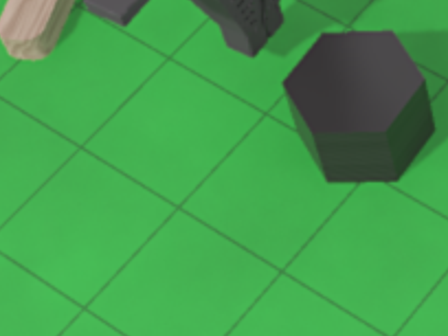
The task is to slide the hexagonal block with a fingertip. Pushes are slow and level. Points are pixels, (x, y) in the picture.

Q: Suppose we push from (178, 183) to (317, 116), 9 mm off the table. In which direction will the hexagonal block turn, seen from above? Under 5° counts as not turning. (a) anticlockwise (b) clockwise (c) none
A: b
